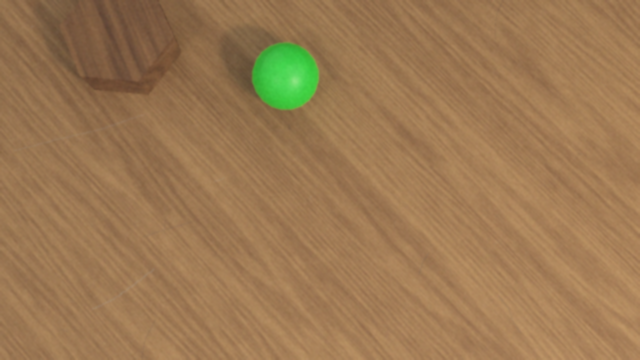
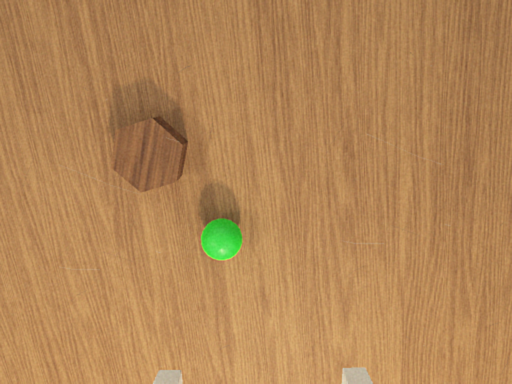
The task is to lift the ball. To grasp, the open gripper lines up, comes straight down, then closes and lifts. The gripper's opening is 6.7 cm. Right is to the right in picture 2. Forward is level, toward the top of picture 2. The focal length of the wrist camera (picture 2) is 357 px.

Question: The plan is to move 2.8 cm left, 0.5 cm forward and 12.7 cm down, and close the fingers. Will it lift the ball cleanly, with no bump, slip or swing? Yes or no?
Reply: No

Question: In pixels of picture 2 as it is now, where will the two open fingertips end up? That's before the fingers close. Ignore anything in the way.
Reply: [179, 246] and [267, 245]

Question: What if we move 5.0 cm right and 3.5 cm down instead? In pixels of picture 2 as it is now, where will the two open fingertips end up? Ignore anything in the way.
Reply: [293, 329] and [424, 327]

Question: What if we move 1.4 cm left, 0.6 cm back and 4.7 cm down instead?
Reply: [174, 324] and [295, 322]

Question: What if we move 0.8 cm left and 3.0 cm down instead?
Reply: [177, 335] and [311, 333]

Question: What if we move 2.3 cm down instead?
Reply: [192, 344] and [330, 342]

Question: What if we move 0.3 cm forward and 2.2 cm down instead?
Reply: [191, 340] and [331, 338]
